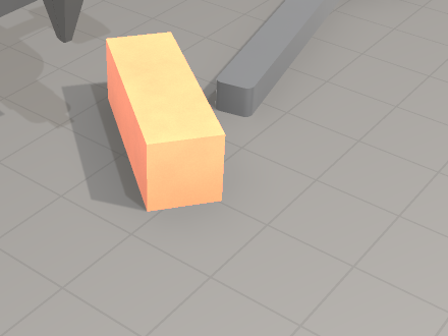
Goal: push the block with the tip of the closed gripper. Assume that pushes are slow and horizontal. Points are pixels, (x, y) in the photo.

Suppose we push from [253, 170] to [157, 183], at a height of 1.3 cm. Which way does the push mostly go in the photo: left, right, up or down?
left

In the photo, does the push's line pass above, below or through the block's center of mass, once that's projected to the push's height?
Below it

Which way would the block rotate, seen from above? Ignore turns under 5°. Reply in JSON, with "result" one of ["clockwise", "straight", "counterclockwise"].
{"result": "clockwise"}
